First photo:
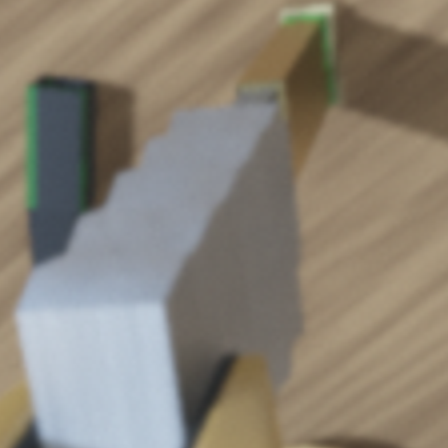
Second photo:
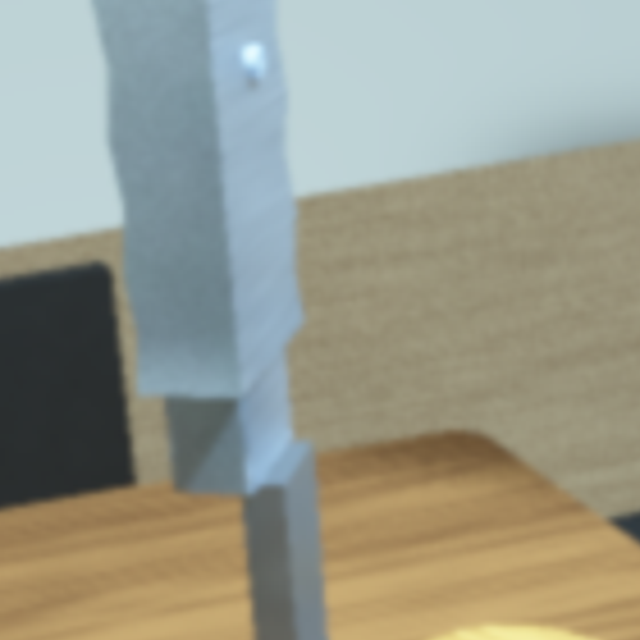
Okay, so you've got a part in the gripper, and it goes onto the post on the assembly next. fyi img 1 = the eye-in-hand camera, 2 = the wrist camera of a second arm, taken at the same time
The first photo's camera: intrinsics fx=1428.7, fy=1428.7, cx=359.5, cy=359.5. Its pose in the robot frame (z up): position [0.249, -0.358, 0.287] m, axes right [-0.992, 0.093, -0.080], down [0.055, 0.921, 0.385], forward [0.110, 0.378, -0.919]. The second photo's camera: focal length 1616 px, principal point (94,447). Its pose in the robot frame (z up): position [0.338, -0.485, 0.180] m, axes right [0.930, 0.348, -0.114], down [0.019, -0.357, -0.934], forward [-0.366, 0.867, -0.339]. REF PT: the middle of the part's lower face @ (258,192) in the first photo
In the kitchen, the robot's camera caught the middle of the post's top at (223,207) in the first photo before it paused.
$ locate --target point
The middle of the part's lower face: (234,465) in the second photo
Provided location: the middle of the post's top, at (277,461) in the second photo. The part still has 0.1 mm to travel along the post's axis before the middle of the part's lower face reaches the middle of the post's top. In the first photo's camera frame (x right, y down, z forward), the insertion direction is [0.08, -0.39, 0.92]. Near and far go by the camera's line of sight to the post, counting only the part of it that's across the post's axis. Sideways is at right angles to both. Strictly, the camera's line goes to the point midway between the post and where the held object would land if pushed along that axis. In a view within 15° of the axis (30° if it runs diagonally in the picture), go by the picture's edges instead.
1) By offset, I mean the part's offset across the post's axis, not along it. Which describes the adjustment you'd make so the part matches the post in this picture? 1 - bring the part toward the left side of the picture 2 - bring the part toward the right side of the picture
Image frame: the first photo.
1
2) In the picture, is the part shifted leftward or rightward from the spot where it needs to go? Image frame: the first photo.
It's shifted rightward.
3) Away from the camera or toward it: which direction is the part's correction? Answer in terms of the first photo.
Away from the camera.
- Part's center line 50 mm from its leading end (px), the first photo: (183,333)
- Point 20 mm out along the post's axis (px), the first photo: (194,256)
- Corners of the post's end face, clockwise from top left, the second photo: (271,439), (313,440), (284,485), (239,484)
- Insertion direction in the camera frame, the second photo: [0.11, 0.93, 0.34]
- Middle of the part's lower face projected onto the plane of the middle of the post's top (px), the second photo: (234,466)
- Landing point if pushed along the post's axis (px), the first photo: (258,191)
